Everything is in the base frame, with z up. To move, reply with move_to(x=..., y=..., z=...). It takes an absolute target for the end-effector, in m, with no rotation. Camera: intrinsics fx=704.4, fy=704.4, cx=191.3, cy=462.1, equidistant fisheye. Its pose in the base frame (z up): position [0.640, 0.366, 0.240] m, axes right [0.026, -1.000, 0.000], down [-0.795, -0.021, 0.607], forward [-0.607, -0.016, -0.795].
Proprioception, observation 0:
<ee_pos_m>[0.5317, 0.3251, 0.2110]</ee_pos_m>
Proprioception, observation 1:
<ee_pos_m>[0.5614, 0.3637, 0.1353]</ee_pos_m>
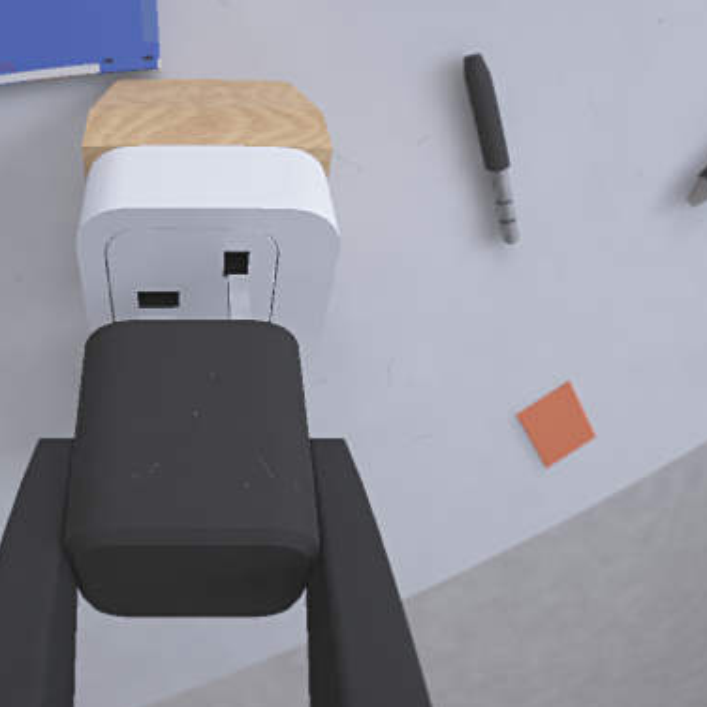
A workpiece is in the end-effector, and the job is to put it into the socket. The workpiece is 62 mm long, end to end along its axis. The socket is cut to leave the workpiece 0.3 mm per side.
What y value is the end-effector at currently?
0.3637

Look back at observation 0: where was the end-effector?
[0.5317, 0.3251, 0.2110]

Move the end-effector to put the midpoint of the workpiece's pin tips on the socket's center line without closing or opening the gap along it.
move_to(x=0.5614, y=0.3637, z=0.1353)
